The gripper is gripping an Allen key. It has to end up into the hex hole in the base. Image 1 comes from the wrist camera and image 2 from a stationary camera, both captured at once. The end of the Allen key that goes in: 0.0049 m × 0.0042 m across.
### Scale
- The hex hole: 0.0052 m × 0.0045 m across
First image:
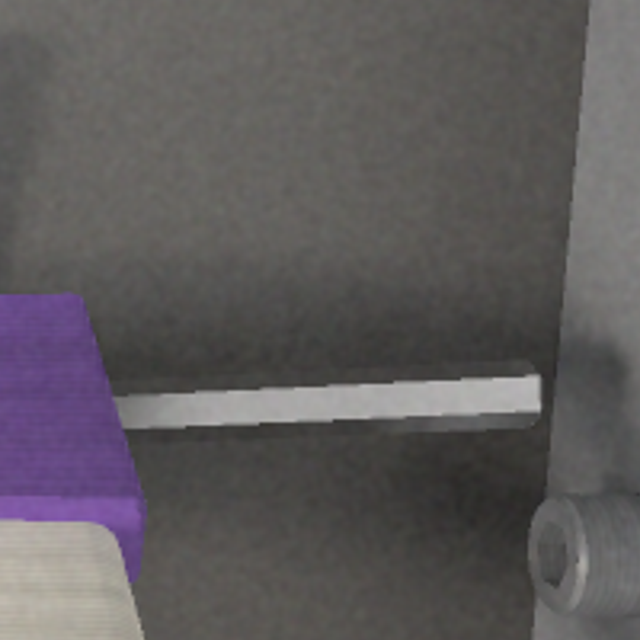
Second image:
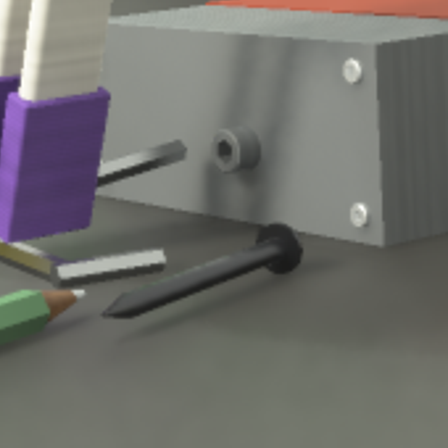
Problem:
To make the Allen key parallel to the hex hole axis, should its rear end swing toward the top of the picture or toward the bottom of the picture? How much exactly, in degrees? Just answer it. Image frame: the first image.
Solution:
3 deg up
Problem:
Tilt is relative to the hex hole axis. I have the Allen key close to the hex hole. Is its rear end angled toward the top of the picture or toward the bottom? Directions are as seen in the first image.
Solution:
Bottom
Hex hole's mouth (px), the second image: x=224, y=151
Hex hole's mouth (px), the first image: x=552, y=554
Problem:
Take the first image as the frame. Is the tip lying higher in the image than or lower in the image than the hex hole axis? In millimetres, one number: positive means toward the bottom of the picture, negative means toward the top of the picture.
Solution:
-12
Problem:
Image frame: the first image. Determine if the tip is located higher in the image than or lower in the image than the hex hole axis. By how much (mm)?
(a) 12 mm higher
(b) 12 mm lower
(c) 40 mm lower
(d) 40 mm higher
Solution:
a
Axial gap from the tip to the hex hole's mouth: 2 mm
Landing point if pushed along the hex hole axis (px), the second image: x=188, y=148
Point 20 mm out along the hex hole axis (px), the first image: x=266, y=550
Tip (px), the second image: x=180, y=149
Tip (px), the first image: x=534, y=393
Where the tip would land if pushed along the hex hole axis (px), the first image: x=565, y=393
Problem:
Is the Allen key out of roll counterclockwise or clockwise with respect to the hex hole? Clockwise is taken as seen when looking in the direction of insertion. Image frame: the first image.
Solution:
Clockwise
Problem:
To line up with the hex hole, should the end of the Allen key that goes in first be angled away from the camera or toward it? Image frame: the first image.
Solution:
away
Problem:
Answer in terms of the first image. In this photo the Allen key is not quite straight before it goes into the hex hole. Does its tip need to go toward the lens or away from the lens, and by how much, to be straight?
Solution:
Away from the lens, 6°
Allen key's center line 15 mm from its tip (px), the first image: x=310, y=403
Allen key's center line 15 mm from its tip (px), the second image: x=125, y=166
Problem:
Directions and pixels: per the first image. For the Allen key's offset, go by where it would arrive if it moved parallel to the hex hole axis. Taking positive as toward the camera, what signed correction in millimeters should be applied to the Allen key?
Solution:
-2 mm
